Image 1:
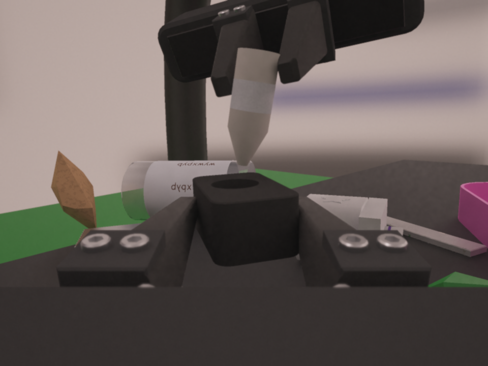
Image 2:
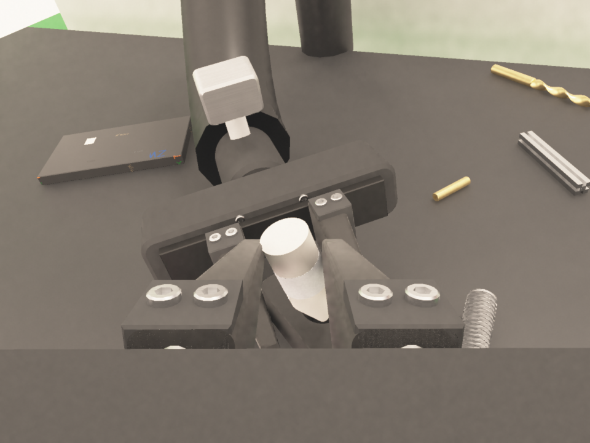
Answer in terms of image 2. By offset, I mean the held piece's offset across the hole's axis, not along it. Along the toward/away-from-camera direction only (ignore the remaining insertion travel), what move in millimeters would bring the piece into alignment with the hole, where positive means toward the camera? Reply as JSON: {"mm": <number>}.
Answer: {"mm": -10}
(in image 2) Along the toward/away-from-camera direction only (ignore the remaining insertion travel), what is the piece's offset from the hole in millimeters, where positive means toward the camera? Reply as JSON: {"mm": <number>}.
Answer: {"mm": 10}
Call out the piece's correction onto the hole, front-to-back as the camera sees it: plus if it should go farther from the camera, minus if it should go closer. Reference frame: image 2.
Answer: +10 mm
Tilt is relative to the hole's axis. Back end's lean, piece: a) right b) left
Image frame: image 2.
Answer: b
